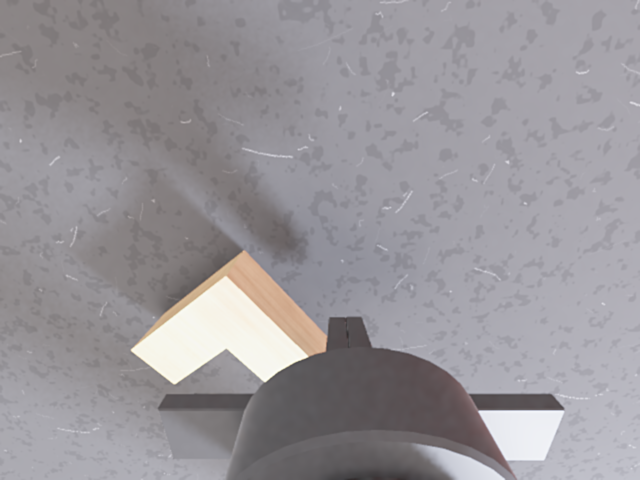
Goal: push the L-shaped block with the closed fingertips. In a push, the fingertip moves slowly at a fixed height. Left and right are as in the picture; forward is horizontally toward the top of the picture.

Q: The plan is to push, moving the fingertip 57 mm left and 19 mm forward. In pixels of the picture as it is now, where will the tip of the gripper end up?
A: (227, 293)

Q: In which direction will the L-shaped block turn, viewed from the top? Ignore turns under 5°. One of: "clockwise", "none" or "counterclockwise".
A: counterclockwise
